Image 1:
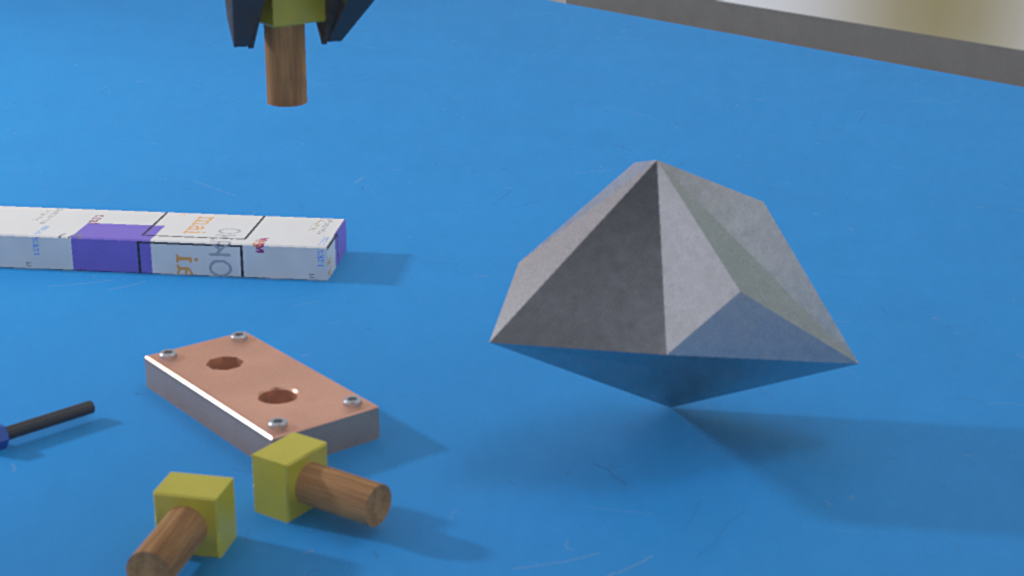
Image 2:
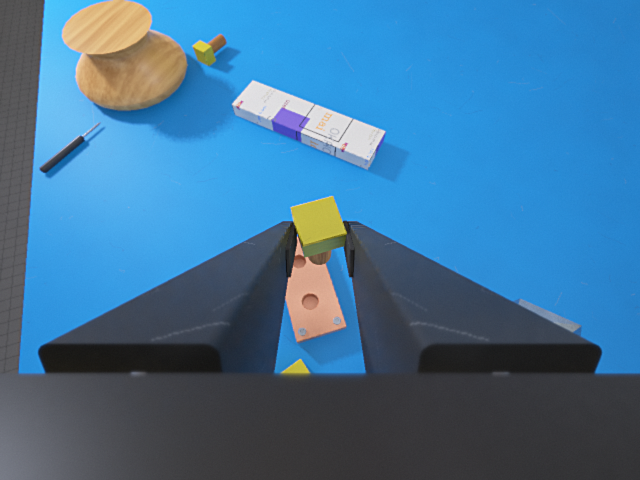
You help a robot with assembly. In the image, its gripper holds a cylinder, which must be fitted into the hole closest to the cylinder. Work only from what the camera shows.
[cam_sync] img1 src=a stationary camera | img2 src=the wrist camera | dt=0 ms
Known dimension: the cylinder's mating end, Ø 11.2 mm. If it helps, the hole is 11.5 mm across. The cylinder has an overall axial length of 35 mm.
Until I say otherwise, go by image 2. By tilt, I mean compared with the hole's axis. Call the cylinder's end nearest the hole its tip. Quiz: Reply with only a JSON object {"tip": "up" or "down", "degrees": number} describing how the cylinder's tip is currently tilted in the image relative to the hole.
{"tip": "up", "degrees": 2}
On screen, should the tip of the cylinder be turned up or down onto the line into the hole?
down
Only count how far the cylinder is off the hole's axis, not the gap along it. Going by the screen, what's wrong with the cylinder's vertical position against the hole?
It's high
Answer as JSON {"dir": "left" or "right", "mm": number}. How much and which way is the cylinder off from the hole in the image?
{"dir": "right", "mm": 6}
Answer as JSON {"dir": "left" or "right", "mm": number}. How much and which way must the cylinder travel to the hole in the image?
{"dir": "left", "mm": 6}
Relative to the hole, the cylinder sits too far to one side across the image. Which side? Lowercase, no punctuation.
right
